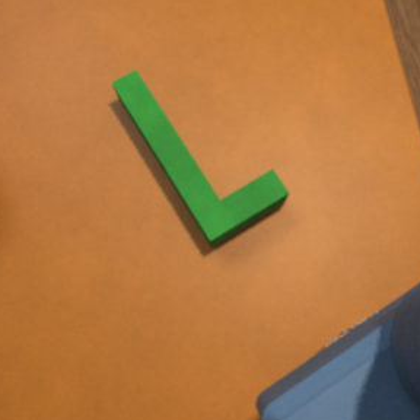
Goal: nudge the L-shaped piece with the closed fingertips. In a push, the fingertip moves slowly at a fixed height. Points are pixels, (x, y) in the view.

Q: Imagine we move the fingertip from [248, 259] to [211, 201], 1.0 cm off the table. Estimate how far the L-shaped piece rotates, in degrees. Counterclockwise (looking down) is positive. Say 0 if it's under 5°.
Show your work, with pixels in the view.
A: In the view, it goes mostly up.
The center of mass is at [191, 167].
The push's line passes through the center of mass.
Pushing up, through the center of mass, slides it with almost no turn.
Answer: 0
